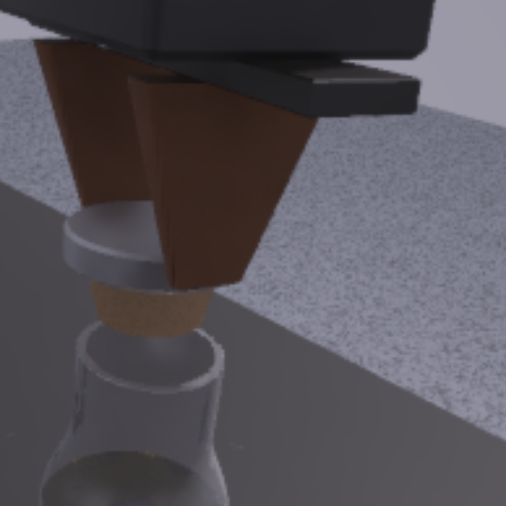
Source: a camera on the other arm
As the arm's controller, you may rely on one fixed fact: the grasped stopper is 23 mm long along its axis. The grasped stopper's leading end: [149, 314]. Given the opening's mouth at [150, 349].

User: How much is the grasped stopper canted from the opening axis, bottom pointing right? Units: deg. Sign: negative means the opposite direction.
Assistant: 2
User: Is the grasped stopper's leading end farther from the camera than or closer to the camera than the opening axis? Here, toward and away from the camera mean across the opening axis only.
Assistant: Farther
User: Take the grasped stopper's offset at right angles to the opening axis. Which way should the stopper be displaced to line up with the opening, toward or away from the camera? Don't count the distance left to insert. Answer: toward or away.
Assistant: toward
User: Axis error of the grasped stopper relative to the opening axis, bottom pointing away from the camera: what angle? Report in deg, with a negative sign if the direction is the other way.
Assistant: -4
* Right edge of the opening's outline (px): [215, 356]
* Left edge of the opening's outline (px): [86, 341]
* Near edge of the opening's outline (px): [146, 384]
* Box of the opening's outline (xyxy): [85, 317, 215, 385]
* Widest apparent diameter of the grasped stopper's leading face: 105 px
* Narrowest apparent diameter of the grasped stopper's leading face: 43 px
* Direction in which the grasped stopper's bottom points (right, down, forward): [-0.05, 0.94, 0.34]
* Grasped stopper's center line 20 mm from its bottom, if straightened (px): [157, 241]
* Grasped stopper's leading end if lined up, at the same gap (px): [153, 320]
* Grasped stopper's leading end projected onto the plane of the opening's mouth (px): [146, 343]
